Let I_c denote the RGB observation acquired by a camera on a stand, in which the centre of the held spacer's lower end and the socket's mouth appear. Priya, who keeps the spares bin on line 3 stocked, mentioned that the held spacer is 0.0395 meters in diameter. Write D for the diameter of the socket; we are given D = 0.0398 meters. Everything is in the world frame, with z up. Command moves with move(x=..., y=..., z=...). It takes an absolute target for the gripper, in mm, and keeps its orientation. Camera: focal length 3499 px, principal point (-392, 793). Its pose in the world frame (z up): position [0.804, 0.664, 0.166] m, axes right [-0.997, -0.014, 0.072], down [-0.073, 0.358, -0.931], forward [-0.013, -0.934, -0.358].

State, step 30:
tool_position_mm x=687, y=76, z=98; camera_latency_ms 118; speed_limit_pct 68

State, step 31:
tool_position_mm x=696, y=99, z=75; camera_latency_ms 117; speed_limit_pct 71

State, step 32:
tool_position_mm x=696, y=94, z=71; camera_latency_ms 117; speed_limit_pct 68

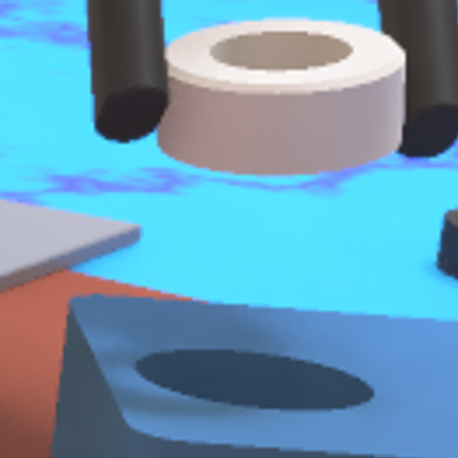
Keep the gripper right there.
move(x=696, y=94, z=71)
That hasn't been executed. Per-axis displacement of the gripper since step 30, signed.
x=9, y=18, z=-27
